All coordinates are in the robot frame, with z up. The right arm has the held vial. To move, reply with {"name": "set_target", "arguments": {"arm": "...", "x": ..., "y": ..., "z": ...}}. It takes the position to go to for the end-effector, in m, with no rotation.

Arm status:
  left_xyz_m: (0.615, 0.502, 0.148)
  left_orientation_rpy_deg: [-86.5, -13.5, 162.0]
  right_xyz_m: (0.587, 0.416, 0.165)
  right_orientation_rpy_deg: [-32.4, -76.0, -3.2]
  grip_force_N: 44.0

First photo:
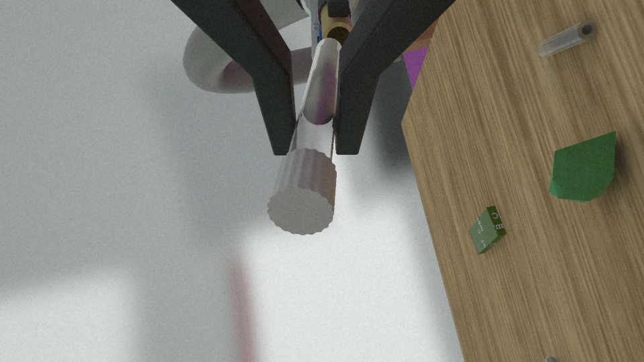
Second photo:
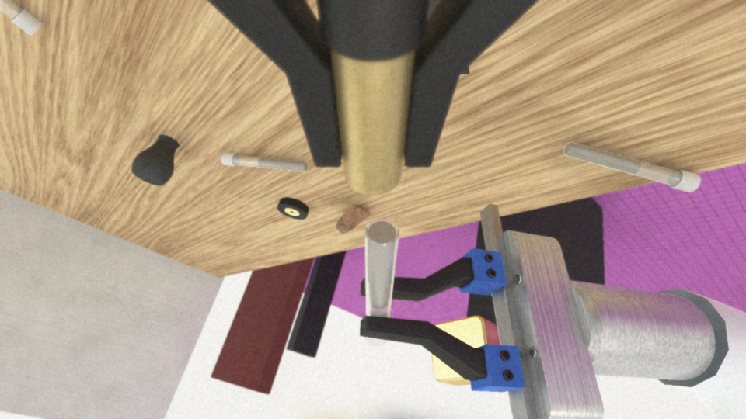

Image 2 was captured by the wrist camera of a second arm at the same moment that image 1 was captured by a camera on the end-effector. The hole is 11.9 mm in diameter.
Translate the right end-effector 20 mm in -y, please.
{"name": "set_target", "arguments": {"arm": "right", "x": 0.587, "y": 0.396, "z": 0.165}}
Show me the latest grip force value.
44.0 N
